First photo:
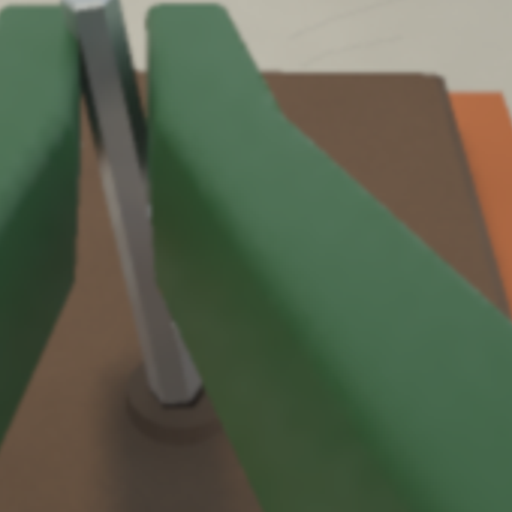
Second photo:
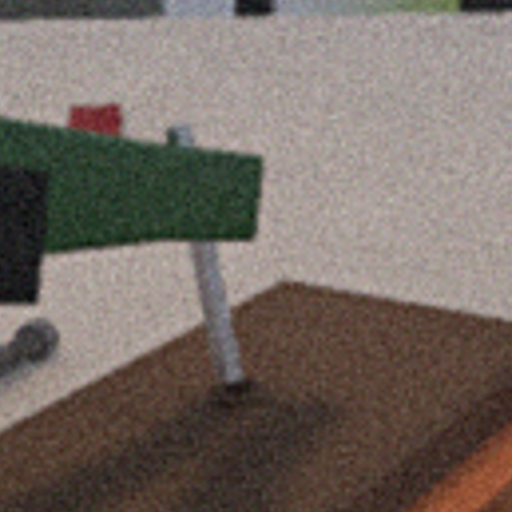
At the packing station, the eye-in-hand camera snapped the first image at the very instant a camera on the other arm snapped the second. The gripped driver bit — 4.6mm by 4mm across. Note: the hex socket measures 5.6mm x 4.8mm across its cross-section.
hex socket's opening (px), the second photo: (239, 388)
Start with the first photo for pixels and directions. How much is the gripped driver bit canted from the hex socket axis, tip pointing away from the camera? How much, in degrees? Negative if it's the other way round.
1
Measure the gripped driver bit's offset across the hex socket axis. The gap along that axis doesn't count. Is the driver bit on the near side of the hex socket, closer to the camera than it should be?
Yes
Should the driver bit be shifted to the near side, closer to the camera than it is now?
No
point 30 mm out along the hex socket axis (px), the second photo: (231, 211)
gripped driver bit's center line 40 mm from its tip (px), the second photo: (179, 137)
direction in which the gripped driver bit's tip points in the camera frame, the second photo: [0.17, 0.93, 0.33]
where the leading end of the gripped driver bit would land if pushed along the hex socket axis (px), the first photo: (176, 406)
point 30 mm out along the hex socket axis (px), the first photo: (182, 118)
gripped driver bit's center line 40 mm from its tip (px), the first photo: (93, 14)
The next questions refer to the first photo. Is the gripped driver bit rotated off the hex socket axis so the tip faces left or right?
right
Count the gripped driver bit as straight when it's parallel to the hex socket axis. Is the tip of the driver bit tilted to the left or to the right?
The tip is tilted to the right.
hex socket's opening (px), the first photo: (178, 388)
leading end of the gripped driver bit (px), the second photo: (229, 380)
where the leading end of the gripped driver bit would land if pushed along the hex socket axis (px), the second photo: (230, 392)
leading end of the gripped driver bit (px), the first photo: (176, 388)
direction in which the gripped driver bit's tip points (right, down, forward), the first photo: [0.20, 0.88, 0.44]
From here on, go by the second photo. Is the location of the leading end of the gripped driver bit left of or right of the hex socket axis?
left
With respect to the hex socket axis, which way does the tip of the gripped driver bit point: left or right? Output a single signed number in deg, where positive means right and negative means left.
9
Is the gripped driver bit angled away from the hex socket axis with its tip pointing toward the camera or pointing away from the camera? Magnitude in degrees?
toward, 5°
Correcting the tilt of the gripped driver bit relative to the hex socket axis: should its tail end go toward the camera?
yes
